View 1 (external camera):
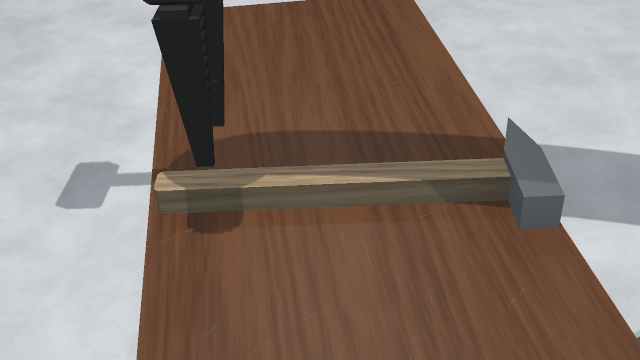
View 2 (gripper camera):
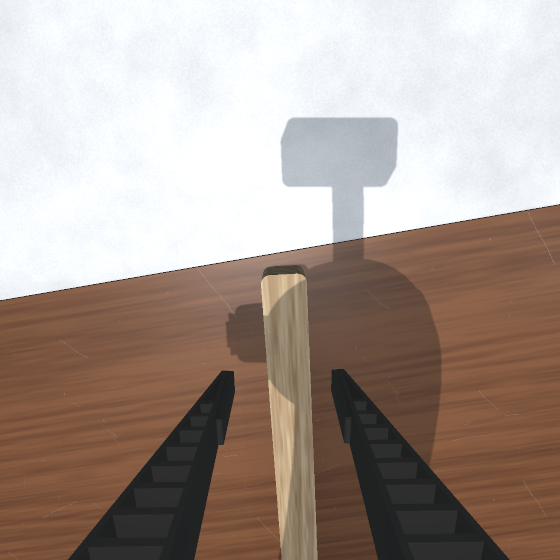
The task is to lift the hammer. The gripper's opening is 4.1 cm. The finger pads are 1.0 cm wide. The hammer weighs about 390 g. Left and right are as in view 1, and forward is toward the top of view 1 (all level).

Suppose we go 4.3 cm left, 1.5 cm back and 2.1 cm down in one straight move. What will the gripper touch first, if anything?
Nothing
